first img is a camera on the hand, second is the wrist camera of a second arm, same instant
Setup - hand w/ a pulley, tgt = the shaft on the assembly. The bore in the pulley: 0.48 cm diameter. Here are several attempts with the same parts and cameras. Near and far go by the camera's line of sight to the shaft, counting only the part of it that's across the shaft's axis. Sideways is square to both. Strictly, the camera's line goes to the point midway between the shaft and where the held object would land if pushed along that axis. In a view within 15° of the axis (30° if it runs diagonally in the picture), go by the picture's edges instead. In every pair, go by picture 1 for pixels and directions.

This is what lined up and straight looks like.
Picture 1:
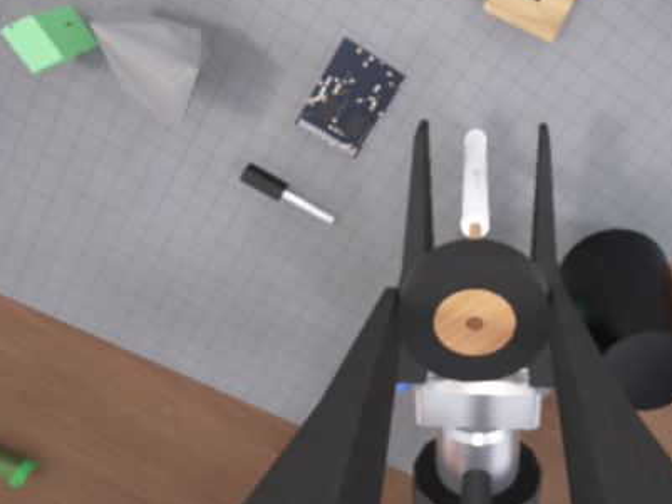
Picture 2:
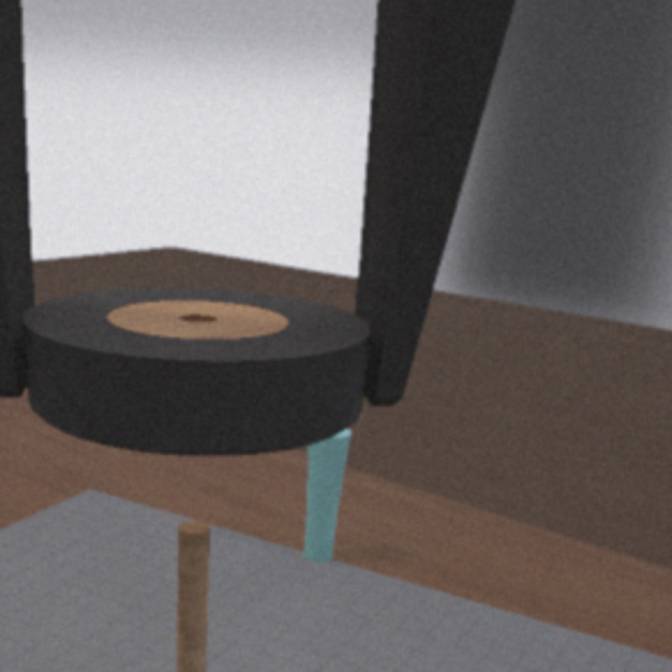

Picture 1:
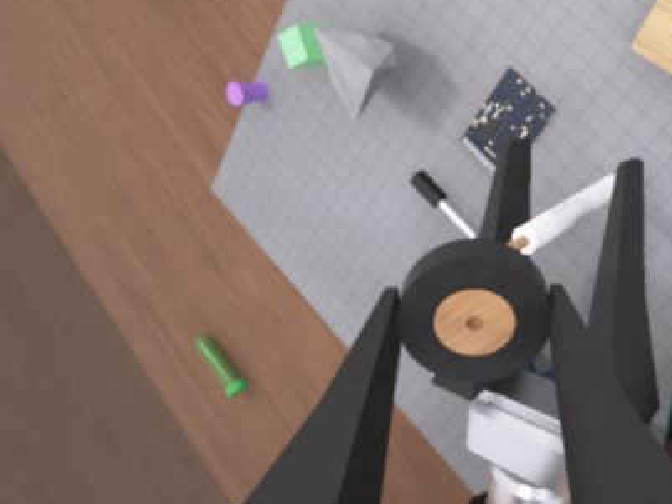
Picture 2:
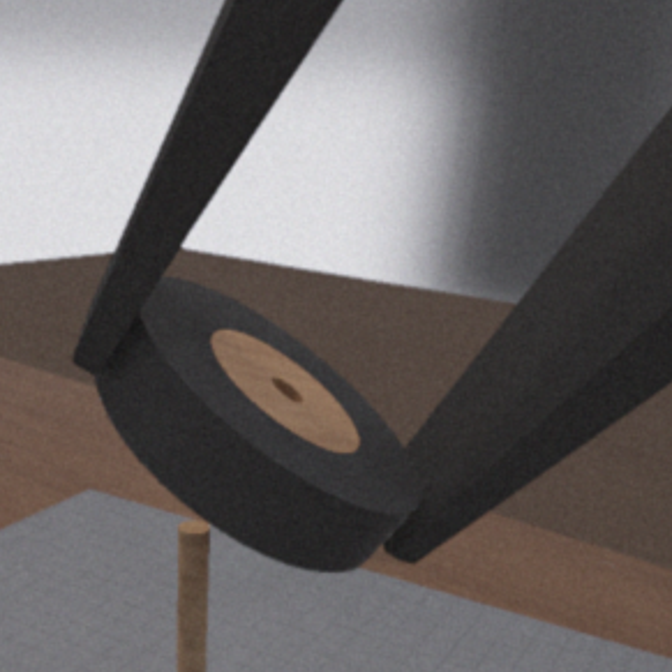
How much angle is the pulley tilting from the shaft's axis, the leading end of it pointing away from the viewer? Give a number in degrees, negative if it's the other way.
19.2

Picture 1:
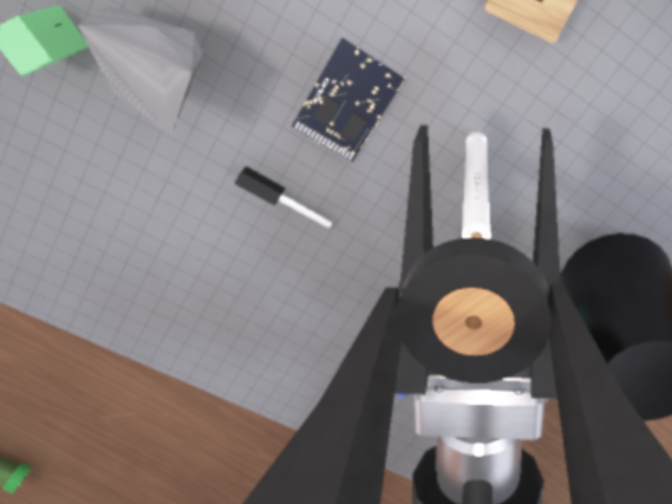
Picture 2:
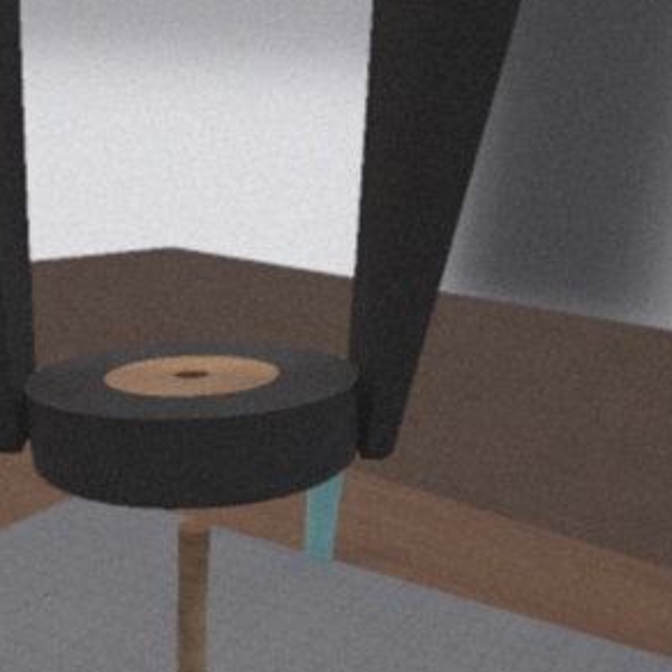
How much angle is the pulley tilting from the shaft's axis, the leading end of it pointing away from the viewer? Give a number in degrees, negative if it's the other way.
2.1

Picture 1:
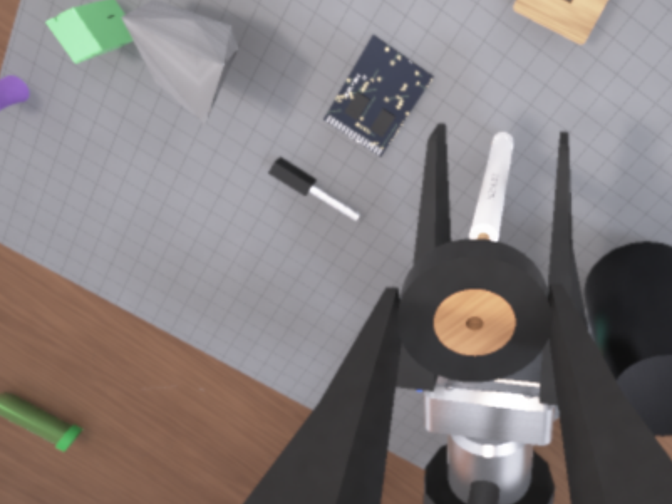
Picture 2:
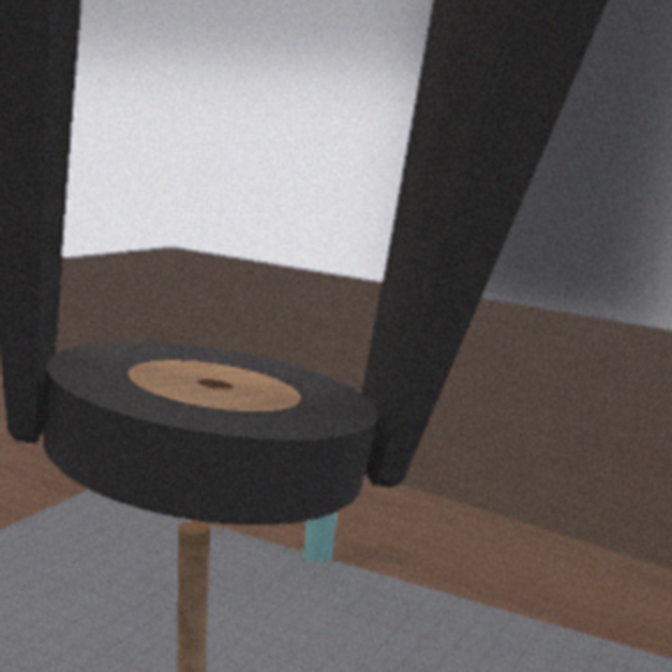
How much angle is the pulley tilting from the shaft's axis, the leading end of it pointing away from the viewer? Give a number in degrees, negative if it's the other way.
1.8

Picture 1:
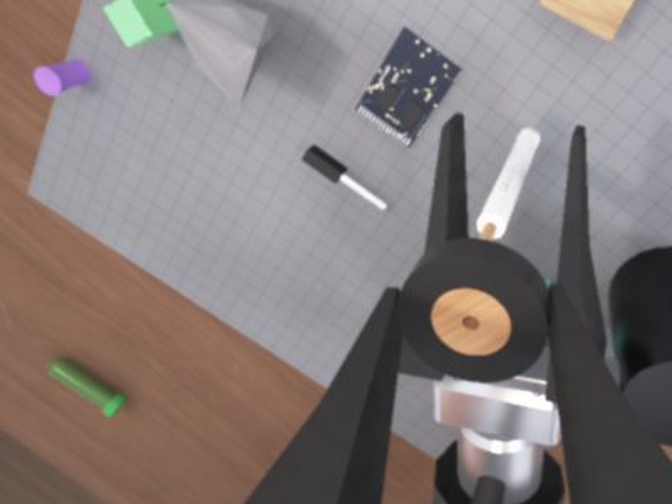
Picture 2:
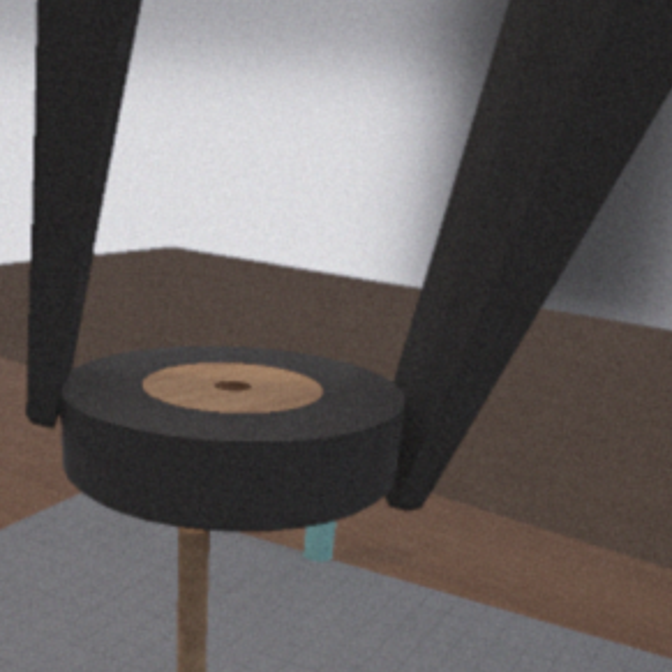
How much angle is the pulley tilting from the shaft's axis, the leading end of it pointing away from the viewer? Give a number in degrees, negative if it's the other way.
0.0
